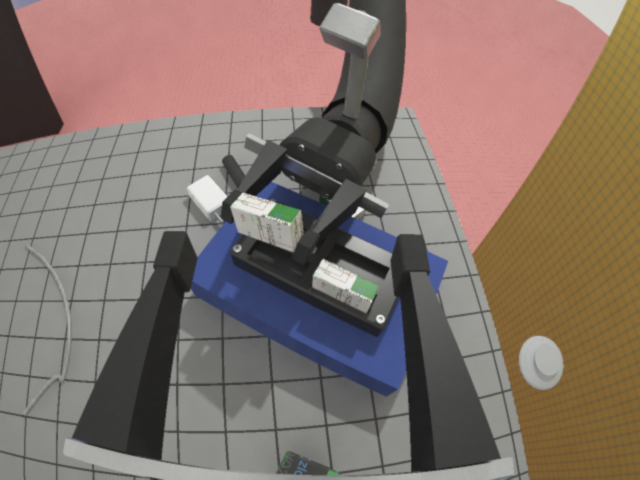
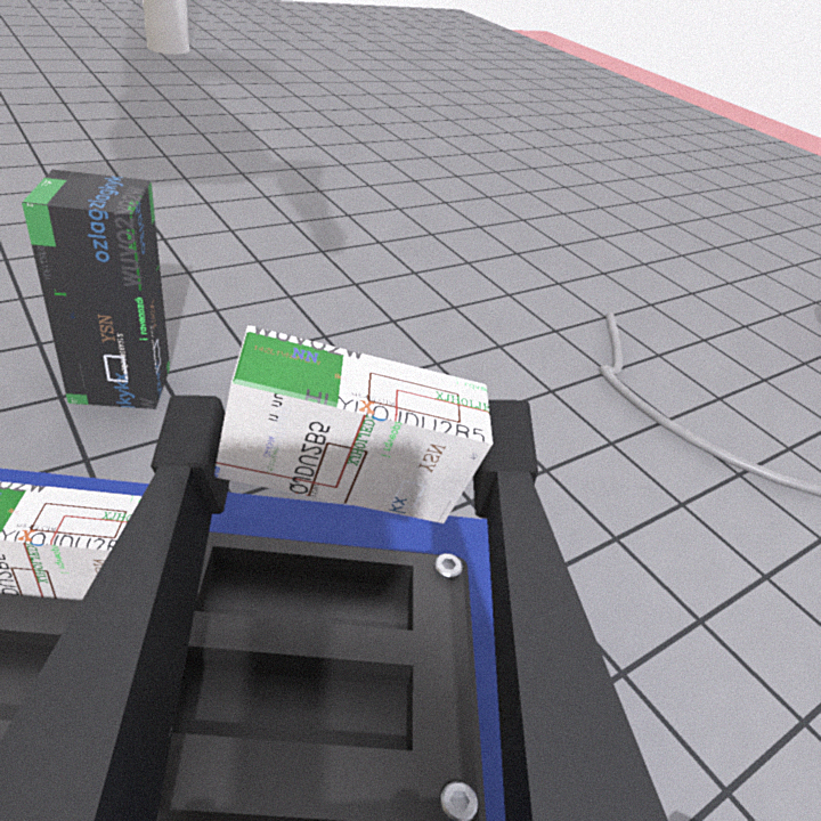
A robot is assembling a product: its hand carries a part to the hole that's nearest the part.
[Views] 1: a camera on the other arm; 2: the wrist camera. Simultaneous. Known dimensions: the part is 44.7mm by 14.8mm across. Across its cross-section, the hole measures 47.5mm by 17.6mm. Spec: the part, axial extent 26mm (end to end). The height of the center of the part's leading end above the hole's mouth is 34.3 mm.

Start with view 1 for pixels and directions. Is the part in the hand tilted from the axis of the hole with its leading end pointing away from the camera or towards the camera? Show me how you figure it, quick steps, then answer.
If it were straight, the part would be seen about 34° from end-on
It's seen about 44° from end-on
Its top leans 44 - 34 = 10° away from the camera, so its leading end points towards the camera
Answer: towards

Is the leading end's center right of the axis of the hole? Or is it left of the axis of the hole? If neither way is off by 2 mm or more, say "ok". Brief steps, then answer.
Leading end at (270, 234), hole at (278, 258)
Gap along the axis ≈ 34.3 mm
Pushed straight in, it lands at (273, 259)
Its miss has a component of 5.4 px left
Scale that way ≈ 1.3 px/mm
Offset = 5.4 / 1.3 = 4.2 mm
Answer: left

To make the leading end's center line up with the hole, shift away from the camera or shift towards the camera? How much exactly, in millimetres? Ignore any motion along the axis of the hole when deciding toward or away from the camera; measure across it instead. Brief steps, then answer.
View 1: leading end at (270, 234), hole at (278, 258)
View 2: leading end at (335, 472), hole at (309, 586)
Let g be the gap along the axis, d the offset away from view 1's camera, and s the offset to the right in view 1
s ≈ -4.2 mm
In view 1 it looks 16.4 mm out along the axis: 0.5 g + 0.87 d + 0.01 s = 16.4
In view 2 it looks 22.1 mm out along the axis: 0.58 g - 0.69 d - 0.44 s = 22.1
Solving: g = 34.1 mm, d = -0.7 mm
Answer: 0.7 mm away

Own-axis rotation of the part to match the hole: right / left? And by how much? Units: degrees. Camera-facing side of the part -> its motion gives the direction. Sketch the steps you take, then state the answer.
Across its leading end, its midline runs from (244, 226) to (298, 244)
Matched to the hole, that would run from (245, 225) to (297, 245)
So it's rolled about 1° right
Answer: 1° left

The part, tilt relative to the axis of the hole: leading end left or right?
right

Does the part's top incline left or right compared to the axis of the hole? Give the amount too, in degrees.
5° left
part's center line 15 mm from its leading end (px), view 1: (267, 219)
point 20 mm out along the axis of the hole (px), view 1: (277, 244)
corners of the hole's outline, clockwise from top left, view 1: (258, 237), (311, 262), (300, 280), (246, 253)
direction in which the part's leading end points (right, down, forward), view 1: [0.05, 0.66, 0.75]
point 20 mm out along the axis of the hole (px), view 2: (314, 529)
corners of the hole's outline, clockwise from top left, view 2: (212, 545), (413, 565), (413, 630), (193, 610)
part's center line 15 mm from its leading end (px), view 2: (354, 423)
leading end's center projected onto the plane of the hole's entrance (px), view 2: (324, 577)
